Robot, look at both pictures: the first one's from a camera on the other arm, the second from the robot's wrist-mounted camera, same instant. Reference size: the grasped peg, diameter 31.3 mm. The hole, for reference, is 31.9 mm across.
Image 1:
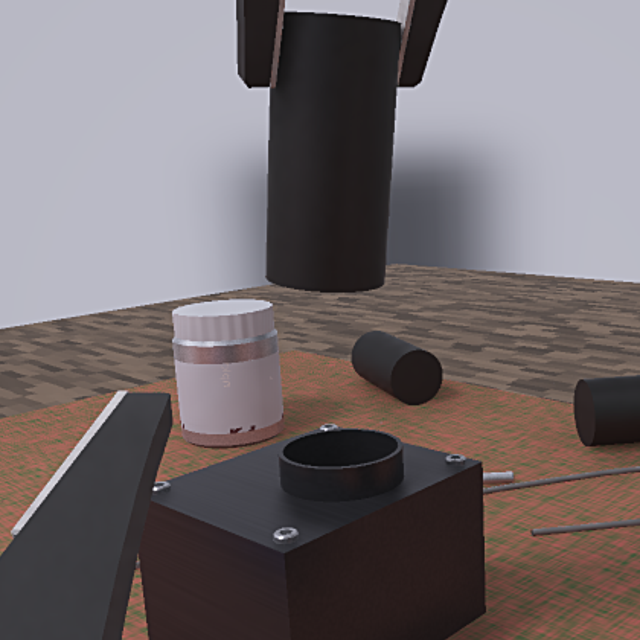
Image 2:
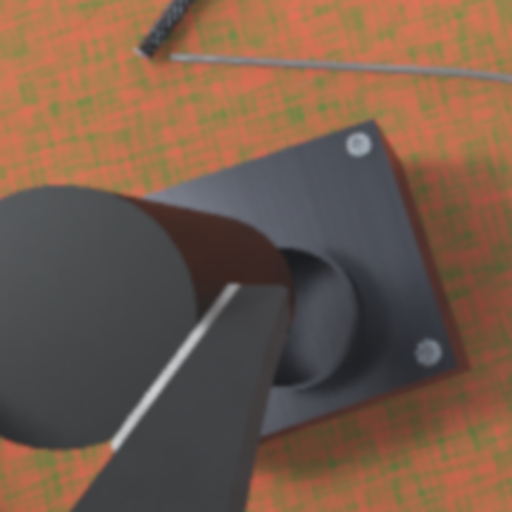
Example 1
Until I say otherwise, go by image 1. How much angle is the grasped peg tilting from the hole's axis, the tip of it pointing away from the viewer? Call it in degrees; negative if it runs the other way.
5
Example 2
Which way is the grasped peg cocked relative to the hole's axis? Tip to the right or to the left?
Left
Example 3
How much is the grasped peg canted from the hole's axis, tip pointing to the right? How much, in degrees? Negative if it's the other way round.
-6
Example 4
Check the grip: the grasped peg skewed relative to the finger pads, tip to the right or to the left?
Left
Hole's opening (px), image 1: x=340, y=447
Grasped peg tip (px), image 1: x=325, y=279
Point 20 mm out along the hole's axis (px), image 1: x=336, y=377
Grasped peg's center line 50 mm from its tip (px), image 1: x=334, y=80
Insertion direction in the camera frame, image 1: [0.04, 0.97, 0.23]
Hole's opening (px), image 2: x=282, y=316
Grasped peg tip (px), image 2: x=208, y=300
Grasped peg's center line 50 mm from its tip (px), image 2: x=105, y=312
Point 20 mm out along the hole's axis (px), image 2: x=258, y=310
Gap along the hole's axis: 47 mm
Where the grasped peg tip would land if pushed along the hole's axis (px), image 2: x=275, y=317
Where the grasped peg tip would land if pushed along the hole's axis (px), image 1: x=336, y=448
